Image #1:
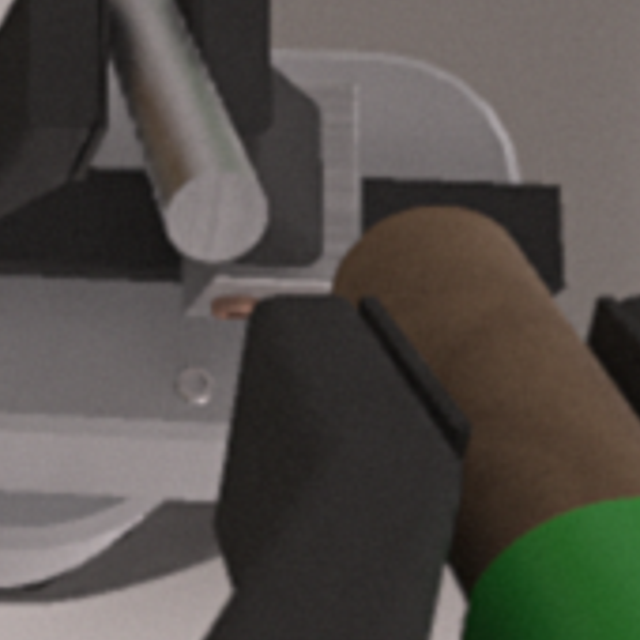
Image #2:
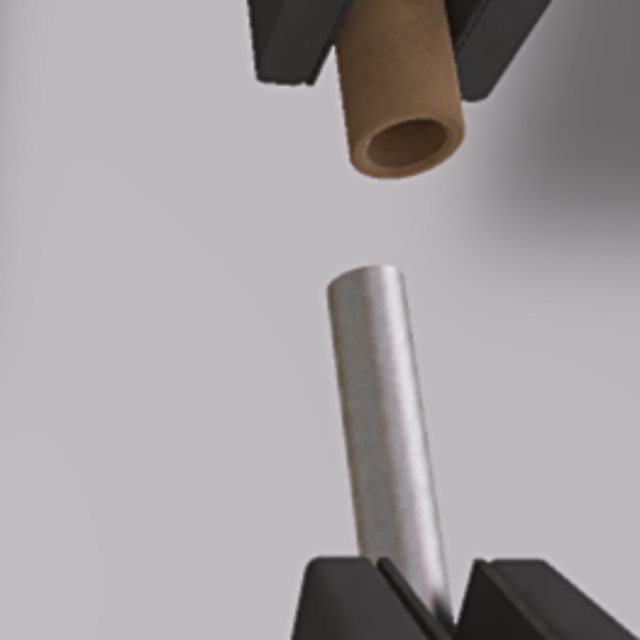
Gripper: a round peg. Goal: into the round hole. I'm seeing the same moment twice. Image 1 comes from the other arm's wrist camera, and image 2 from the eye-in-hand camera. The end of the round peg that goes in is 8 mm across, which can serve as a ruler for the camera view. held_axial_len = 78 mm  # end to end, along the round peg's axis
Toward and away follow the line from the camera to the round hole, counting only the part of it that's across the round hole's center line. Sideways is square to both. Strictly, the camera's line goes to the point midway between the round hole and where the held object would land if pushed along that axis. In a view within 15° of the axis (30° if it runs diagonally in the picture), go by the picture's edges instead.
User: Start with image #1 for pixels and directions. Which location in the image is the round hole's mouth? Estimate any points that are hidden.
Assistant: (424, 288)
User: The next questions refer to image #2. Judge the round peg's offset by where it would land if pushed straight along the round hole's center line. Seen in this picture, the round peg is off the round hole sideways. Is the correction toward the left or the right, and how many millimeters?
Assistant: Toward the right, 6.4 mm
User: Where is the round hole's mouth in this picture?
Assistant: (407, 147)
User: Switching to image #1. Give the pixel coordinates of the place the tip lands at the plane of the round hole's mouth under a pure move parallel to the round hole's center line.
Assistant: (270, 349)
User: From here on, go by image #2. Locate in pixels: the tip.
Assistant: (364, 285)
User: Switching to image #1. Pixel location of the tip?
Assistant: (217, 217)
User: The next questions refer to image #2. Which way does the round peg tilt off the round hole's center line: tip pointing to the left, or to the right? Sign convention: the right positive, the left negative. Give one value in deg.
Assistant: 0
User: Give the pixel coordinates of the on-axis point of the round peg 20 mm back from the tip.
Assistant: (387, 453)
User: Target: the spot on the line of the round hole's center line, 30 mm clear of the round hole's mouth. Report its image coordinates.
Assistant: (441, 372)
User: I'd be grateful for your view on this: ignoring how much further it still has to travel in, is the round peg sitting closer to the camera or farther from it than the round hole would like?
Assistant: closer
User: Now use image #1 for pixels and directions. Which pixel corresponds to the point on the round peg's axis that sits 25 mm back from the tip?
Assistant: (171, 104)
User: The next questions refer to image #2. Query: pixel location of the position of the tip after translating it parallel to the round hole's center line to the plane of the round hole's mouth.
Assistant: (341, 115)
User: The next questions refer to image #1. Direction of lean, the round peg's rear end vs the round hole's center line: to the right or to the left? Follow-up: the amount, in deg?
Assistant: 0°
